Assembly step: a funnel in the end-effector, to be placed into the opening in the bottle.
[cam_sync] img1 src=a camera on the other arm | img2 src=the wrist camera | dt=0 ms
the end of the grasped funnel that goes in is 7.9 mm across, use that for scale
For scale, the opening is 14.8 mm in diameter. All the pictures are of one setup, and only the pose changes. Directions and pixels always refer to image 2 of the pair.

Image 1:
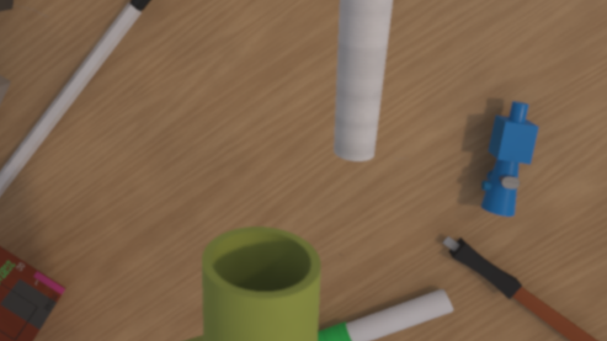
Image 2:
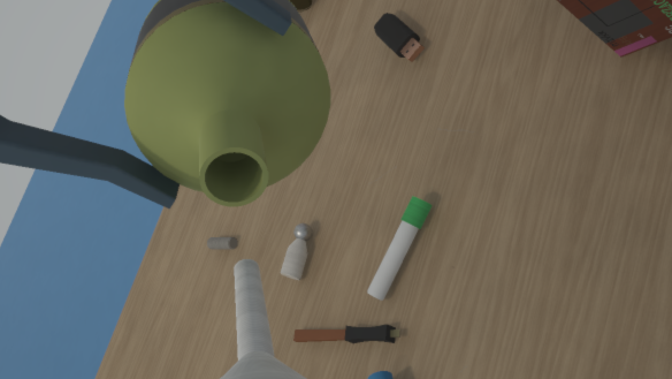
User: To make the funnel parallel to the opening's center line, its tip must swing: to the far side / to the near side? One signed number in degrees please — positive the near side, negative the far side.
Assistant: -1.6
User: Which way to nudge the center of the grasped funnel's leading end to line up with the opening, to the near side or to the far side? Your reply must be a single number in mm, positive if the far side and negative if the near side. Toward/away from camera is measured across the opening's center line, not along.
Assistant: -20.0
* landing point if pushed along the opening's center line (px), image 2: (243, 241)
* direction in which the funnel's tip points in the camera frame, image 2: [-0.01, -0.47, 0.88]

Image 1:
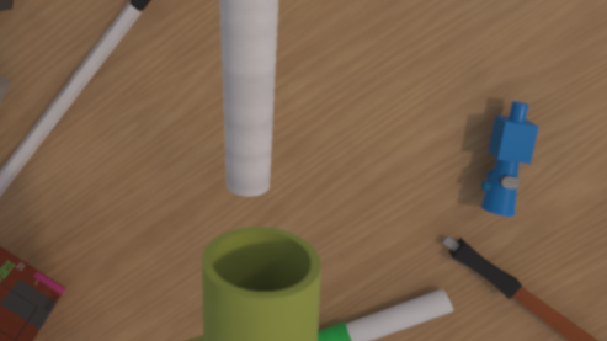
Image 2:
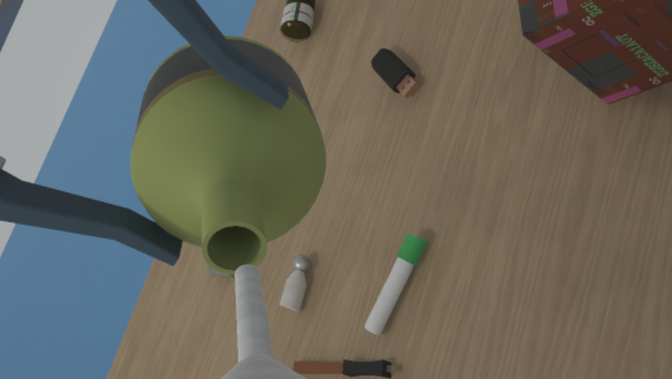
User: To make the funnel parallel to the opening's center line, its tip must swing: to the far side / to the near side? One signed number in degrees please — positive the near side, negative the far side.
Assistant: -0.2
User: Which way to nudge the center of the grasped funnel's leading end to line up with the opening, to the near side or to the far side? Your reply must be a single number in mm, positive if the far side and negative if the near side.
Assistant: 0.3
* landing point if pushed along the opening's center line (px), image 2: (244, 246)
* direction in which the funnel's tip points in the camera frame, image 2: [0.00, -0.44, 0.90]
